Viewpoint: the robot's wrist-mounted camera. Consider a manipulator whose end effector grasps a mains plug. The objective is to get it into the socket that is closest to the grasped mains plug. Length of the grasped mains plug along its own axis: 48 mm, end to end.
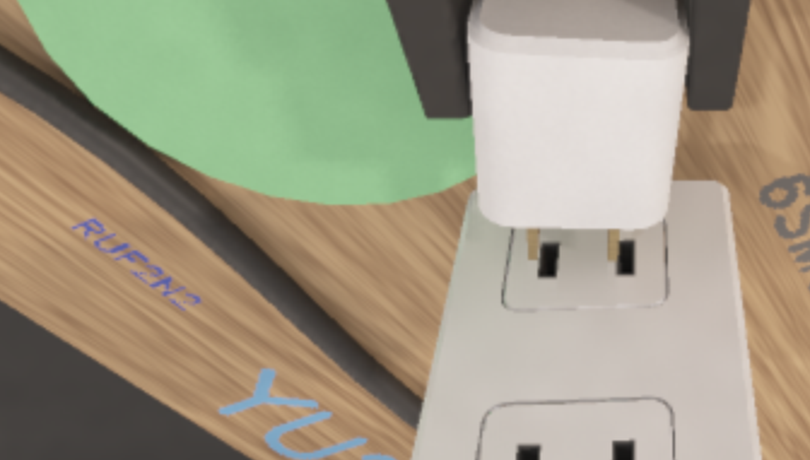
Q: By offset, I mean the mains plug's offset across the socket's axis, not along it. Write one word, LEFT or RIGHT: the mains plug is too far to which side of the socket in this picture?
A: LEFT
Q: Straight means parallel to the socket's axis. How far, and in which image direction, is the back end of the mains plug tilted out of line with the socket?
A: 5° to the right
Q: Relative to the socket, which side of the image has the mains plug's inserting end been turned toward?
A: Left
